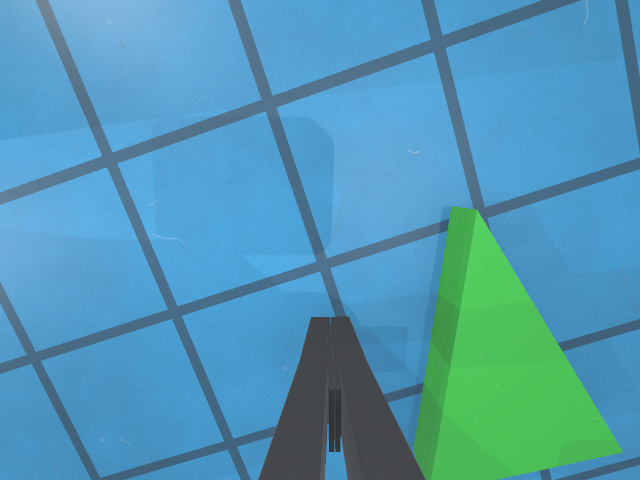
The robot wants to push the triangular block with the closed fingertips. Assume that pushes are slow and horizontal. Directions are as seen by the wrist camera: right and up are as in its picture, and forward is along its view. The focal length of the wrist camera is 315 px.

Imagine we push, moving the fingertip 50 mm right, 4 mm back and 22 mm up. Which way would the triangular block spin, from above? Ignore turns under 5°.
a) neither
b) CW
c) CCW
b

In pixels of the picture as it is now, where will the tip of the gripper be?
[492, 269]

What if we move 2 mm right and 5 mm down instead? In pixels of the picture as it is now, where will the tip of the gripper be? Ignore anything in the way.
[337, 355]
